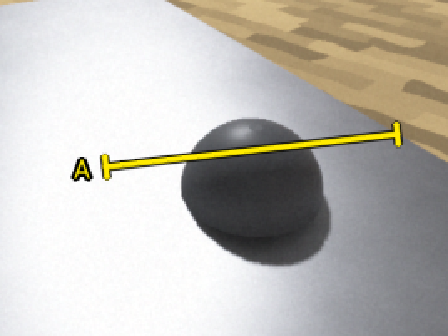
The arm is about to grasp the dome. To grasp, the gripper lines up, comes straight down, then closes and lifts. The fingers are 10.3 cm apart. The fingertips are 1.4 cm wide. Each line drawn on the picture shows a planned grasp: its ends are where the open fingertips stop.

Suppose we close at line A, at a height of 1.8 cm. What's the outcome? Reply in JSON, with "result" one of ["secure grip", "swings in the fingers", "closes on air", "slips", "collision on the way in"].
{"result": "slips"}
